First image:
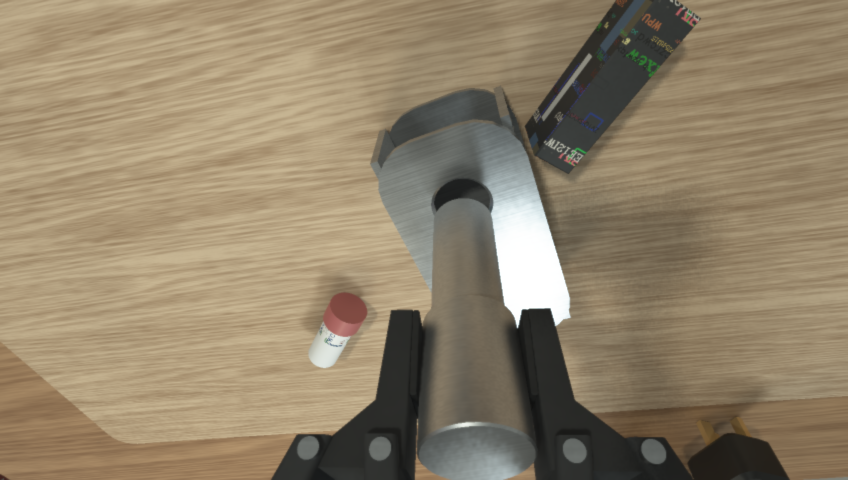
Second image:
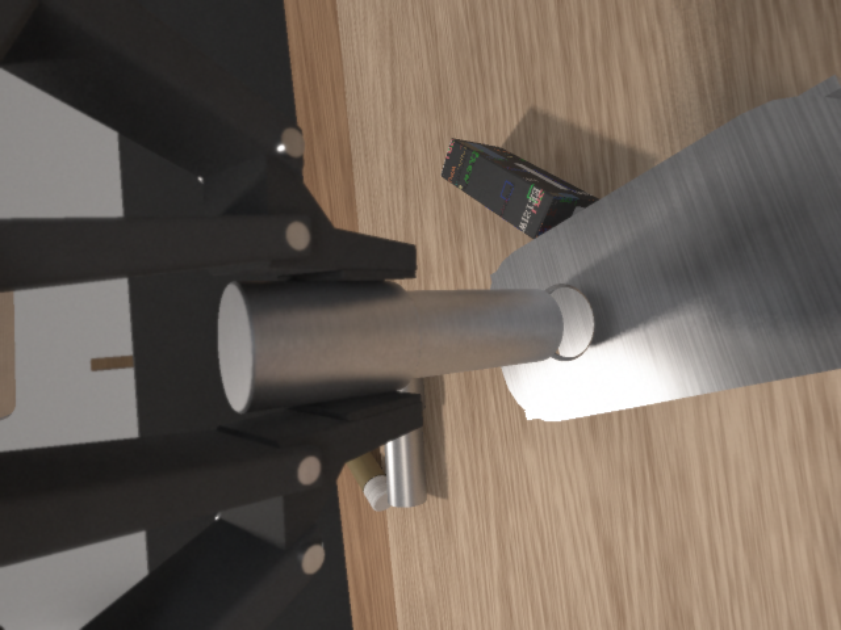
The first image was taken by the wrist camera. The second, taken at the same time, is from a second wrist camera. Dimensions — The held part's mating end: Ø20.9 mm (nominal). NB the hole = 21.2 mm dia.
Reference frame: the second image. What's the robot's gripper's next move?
It's lined up and straight, so push it straight in.
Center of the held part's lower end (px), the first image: (462, 223)
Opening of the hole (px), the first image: (462, 204)
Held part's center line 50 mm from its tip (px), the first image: (469, 333)
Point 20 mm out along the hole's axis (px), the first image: (463, 237)
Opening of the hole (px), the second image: (561, 322)
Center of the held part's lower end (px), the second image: (534, 325)
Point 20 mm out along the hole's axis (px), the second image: (512, 326)
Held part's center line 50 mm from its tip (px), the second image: (382, 336)
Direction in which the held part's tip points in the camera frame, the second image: [0.82, -0.04, 0.57]
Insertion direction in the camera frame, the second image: [0.83, -0.05, 0.56]
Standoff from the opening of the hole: 11.6 mm
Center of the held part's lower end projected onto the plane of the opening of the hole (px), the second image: (561, 322)
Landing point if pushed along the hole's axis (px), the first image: (462, 205)
